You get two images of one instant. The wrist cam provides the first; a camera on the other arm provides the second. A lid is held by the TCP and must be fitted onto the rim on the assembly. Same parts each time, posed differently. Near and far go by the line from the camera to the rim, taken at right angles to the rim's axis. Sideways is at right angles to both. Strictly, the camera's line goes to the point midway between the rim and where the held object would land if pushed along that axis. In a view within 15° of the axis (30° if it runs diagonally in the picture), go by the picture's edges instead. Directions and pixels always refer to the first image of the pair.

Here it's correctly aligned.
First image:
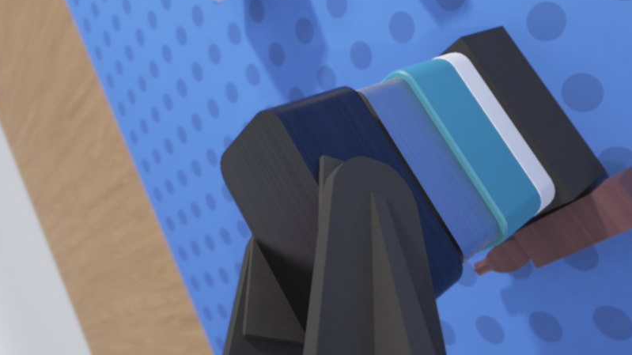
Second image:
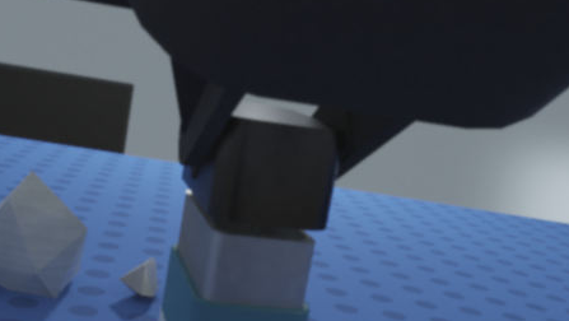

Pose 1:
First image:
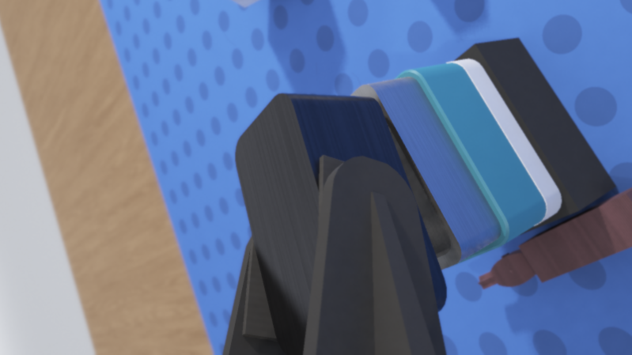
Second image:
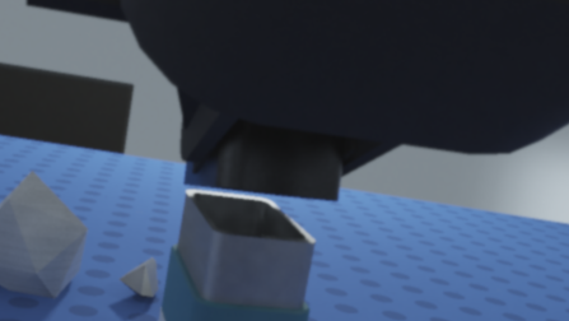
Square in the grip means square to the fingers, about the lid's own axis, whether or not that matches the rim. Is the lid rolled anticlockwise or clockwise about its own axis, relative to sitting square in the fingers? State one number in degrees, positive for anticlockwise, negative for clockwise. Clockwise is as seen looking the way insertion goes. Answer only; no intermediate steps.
0
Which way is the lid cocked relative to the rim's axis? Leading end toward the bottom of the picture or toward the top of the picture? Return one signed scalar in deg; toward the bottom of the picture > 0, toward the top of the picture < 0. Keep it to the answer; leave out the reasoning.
+11
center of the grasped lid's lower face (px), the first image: (371, 212)

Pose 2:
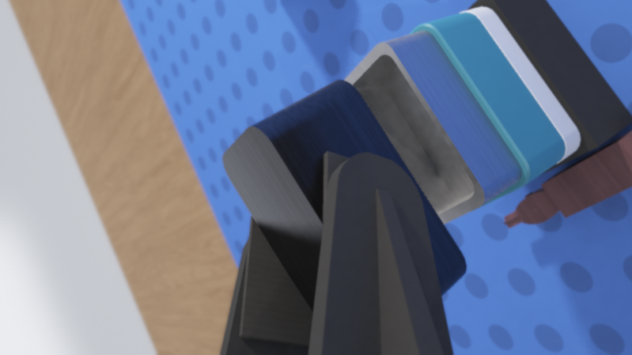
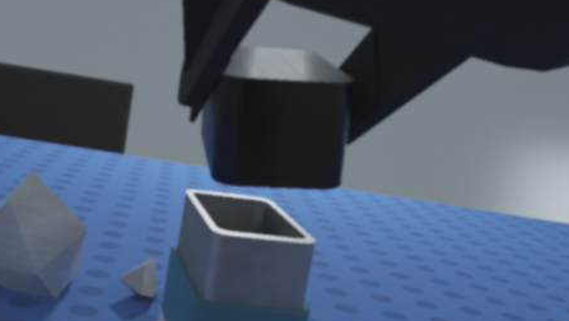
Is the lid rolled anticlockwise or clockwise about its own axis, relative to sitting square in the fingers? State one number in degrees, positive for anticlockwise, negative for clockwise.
-5
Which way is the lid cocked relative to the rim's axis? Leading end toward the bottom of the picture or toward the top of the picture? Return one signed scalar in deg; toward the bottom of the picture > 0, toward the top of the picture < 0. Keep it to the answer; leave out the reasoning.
-7
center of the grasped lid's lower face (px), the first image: (375, 187)

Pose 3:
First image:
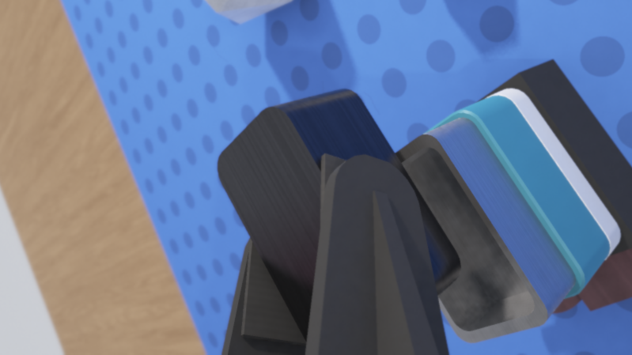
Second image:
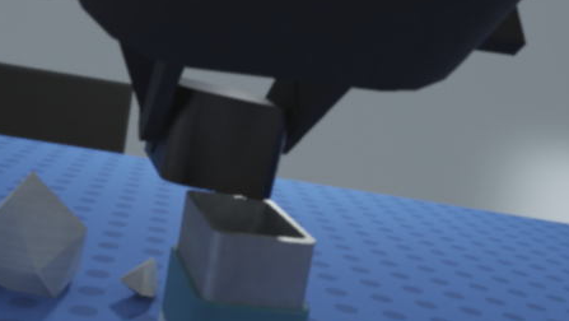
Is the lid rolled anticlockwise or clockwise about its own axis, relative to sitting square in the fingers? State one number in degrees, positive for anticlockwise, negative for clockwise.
0
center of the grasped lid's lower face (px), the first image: (365, 199)

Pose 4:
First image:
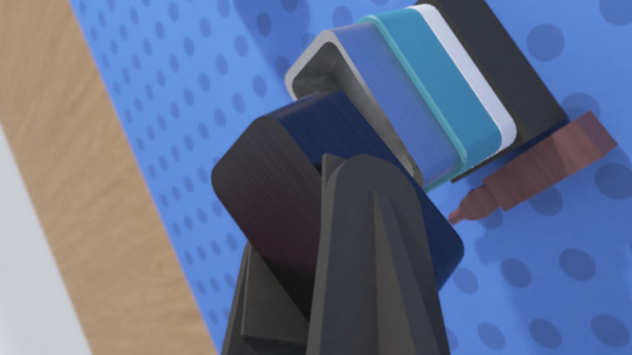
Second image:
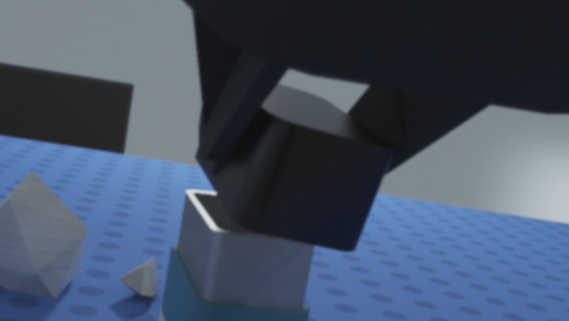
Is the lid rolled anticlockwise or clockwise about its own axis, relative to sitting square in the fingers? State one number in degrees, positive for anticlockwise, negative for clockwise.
+3
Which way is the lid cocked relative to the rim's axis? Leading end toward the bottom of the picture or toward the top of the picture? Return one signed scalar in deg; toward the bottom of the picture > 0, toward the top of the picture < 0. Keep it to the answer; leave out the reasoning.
-6
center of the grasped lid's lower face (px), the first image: (361, 194)

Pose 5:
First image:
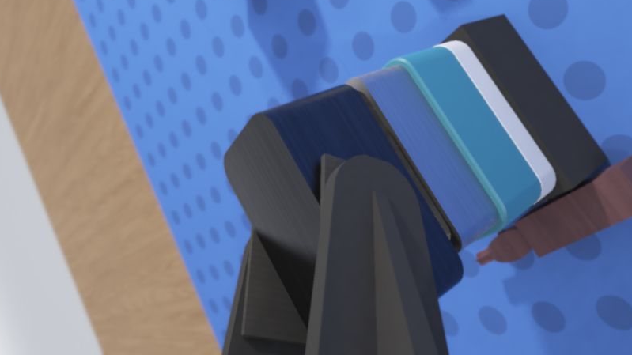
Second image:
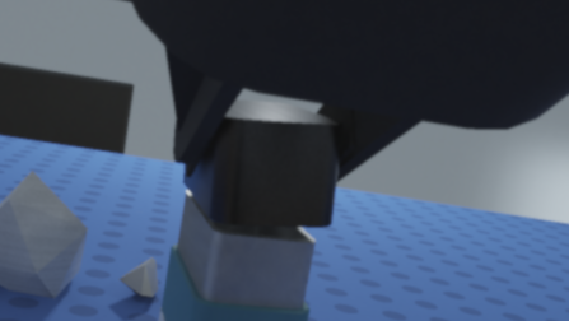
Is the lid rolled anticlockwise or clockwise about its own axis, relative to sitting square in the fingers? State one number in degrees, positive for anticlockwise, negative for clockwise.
0
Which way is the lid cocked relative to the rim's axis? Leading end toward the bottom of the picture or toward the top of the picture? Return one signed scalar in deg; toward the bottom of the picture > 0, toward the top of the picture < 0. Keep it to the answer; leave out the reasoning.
0
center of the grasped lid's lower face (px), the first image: (372, 195)
